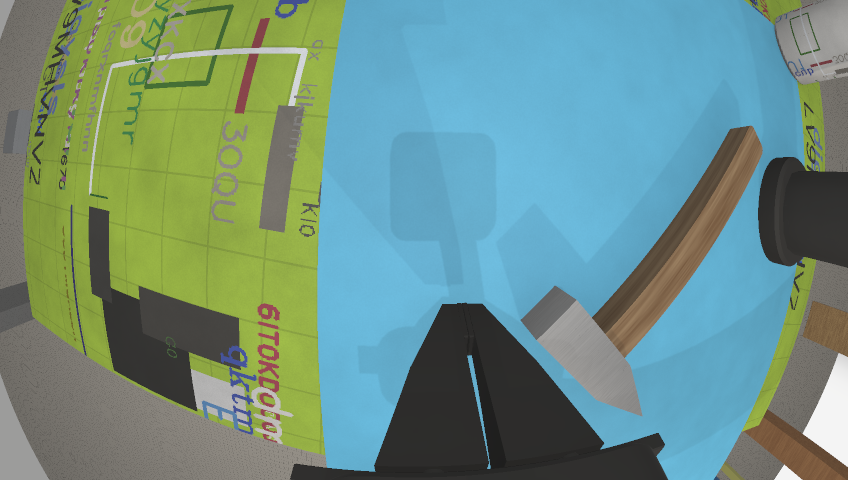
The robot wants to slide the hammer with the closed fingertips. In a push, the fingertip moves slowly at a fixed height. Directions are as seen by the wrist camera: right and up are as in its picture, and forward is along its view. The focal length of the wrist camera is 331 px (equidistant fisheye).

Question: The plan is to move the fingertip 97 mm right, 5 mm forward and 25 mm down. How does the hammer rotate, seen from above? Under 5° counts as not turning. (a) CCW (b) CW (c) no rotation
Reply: c

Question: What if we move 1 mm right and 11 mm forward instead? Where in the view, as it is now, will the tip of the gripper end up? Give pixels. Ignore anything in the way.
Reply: (460, 307)
